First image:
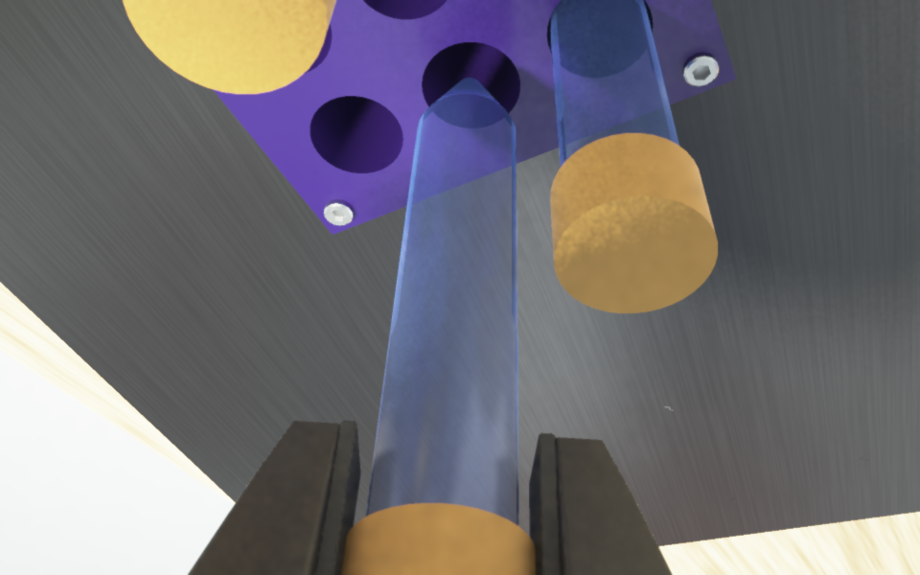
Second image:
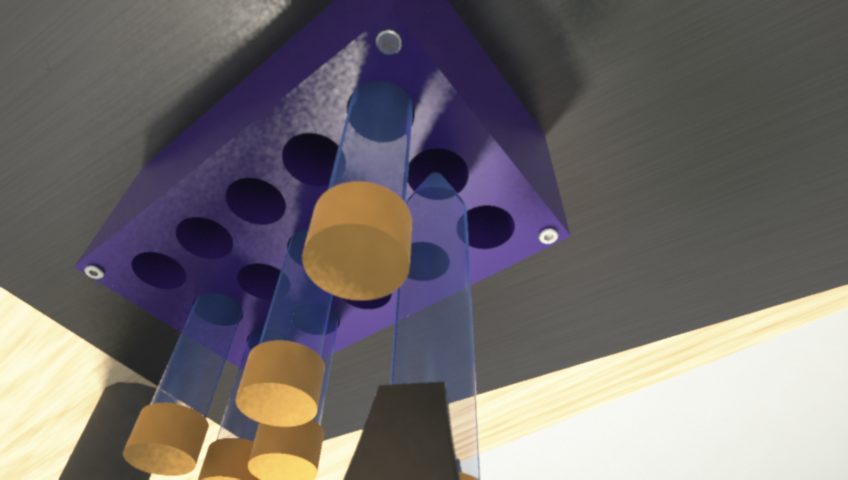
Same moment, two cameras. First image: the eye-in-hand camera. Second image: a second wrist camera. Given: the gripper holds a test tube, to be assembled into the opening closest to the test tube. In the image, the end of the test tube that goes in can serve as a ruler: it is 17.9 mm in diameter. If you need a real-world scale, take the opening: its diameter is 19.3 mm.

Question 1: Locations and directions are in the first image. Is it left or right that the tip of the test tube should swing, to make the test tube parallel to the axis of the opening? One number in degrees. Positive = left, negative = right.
0
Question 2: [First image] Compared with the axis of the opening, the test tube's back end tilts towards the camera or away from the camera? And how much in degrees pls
0°
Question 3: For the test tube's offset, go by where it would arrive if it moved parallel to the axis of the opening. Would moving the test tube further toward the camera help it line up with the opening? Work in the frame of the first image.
No
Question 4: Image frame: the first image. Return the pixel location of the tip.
(469, 87)
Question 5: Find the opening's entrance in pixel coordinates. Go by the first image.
(471, 86)
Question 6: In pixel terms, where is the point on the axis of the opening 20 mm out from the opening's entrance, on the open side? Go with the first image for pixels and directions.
(467, 148)
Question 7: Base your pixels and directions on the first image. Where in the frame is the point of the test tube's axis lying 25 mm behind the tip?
(464, 167)
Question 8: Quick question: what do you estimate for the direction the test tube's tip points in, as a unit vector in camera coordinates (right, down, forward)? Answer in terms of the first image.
[0.04, -0.71, 0.70]
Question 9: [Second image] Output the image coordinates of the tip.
(435, 178)
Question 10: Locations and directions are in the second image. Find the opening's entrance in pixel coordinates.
(437, 175)
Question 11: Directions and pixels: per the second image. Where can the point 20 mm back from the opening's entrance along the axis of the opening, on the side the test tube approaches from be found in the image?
(436, 217)
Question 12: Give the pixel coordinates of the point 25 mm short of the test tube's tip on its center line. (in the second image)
(434, 233)
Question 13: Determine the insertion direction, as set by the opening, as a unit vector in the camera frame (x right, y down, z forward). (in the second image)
[0.02, -0.68, 0.74]
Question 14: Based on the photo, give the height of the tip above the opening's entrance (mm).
1.4
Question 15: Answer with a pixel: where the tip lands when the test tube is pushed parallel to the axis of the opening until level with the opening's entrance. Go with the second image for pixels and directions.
(435, 176)
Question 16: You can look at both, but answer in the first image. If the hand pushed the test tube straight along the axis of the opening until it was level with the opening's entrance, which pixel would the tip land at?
(469, 84)
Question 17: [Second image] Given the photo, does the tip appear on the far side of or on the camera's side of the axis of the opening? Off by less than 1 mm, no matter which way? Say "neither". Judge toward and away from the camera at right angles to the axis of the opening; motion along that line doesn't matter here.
neither
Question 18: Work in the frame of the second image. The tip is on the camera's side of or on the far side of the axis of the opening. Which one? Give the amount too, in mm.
0.4 mm to the far side
